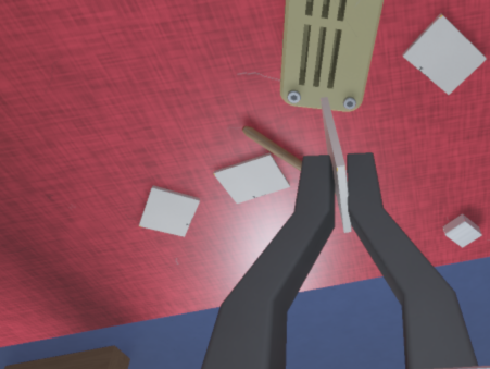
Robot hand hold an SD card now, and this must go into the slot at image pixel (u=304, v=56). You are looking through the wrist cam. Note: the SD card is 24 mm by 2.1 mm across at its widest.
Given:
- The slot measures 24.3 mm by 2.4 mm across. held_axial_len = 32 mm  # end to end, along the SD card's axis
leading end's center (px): (328, 130)
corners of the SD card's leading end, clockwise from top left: (320, 97), (327, 96), (334, 160), (328, 161)
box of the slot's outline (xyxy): [298, 23, 311, 85]
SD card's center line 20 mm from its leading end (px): (337, 172)
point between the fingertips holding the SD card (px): (340, 166)
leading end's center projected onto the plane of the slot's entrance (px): (322, 61)
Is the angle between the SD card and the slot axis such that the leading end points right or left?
left
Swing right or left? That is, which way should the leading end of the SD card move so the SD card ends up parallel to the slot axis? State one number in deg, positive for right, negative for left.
5
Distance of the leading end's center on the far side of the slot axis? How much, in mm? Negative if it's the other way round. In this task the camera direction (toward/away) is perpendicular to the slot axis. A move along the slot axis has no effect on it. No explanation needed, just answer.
2
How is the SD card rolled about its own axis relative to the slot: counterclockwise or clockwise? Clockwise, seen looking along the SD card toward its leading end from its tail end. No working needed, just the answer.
counterclockwise
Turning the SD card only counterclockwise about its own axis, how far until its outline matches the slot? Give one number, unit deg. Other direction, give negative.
-13
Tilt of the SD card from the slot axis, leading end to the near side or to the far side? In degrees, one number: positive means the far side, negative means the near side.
1
